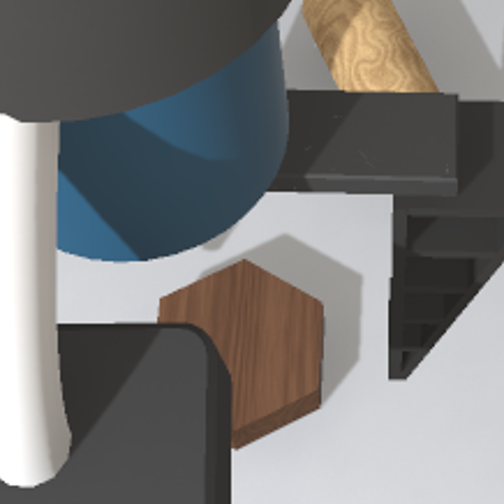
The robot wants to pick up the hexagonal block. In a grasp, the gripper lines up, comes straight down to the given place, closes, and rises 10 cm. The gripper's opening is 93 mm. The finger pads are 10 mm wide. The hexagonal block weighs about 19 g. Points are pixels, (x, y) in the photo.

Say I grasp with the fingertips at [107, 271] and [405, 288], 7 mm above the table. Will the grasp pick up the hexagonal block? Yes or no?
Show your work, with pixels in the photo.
Way in: clear.
The fingers overlap it by 8 mm from their tips.
They meet a corner or a slope.
That's too steep for friction to hold.
Answer: No
